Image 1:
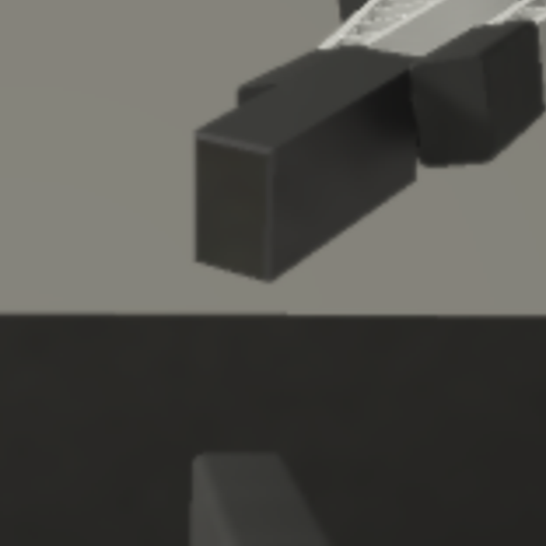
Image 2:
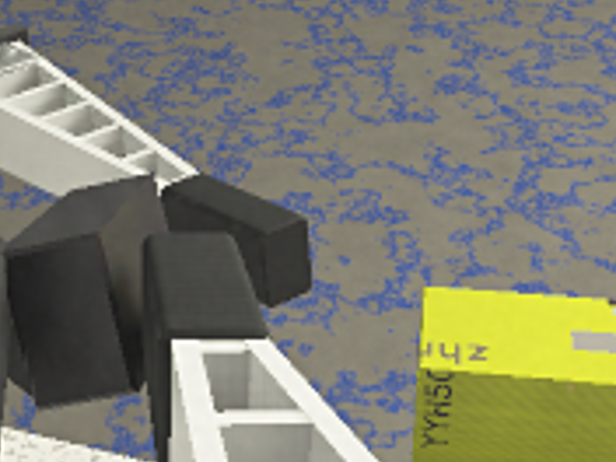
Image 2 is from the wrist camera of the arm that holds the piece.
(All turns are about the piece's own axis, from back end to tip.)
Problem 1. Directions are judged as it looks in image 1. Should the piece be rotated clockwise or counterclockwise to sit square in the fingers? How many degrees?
Counterclockwise, 14°

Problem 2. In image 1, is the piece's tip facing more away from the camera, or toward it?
Toward

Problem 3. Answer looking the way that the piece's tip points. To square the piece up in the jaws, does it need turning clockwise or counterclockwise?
Clockwise

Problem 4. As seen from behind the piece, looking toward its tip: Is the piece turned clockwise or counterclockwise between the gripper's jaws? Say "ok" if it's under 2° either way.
Counterclockwise

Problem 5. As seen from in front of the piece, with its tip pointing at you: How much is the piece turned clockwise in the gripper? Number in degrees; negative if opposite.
14
